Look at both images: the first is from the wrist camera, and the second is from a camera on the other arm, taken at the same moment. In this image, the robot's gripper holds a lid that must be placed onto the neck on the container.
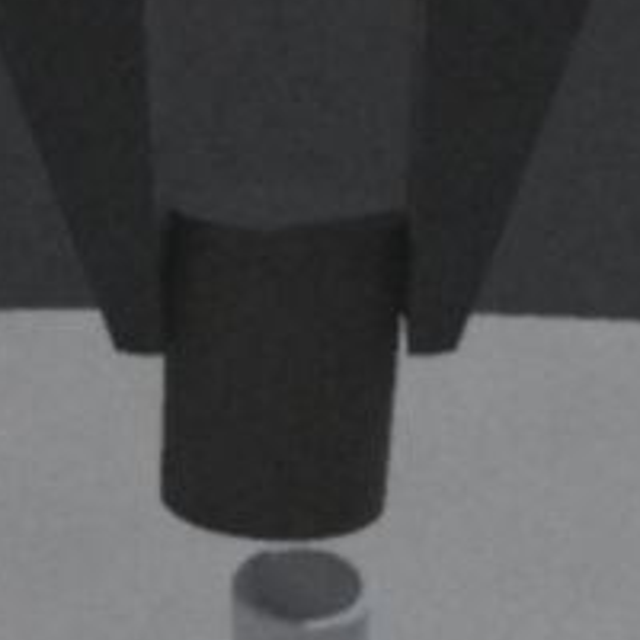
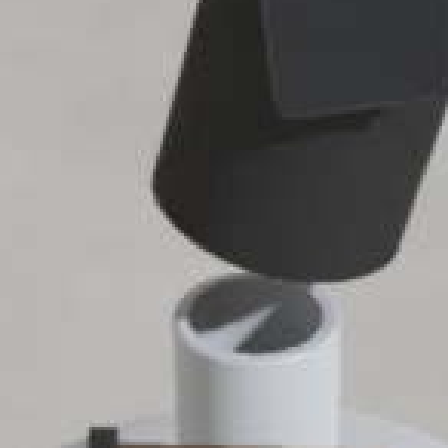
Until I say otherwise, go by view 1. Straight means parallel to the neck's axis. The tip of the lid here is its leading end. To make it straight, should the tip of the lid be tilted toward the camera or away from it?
The tip should be tilted 14° away from the camera.
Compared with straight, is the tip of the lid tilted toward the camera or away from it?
The tip is tilted 14° toward the camera.
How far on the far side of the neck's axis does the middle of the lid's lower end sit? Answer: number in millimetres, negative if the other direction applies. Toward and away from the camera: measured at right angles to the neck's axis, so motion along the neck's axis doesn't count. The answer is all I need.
1.8
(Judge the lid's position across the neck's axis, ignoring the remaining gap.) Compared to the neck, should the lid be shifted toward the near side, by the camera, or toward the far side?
Toward the near side, 1.8 mm.
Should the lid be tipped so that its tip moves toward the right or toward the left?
Its tip should move toward the right.
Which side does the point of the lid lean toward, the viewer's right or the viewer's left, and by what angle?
The viewer's left, 3°
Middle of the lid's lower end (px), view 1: (272, 501)
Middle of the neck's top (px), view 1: (303, 583)
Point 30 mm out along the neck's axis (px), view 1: (310, 264)
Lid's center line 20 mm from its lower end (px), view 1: (286, 264)
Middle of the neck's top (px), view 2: (255, 314)
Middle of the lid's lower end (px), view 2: (275, 210)
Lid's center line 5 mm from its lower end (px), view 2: (293, 152)
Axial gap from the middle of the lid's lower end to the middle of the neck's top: 7.2 mm
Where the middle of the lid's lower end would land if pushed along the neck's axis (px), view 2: (275, 293)
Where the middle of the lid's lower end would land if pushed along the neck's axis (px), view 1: (271, 570)
